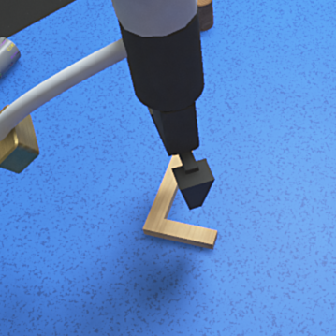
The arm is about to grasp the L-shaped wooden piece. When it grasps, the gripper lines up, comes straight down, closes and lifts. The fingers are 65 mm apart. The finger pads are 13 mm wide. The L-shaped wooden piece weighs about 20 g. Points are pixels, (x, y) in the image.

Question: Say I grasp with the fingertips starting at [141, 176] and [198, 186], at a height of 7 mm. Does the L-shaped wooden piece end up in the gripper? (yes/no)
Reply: yes
